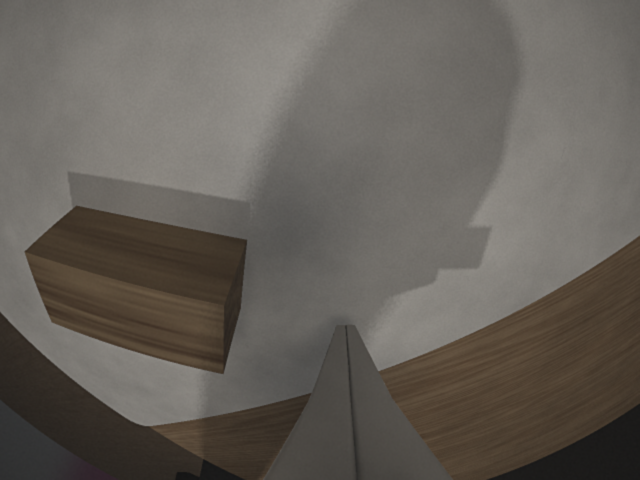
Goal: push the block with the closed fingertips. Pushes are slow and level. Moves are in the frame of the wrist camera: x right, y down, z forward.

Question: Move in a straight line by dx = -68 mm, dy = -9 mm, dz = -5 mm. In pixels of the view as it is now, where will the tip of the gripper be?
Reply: [190, 311]

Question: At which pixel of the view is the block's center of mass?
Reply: [137, 285]

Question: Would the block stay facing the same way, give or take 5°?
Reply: No.
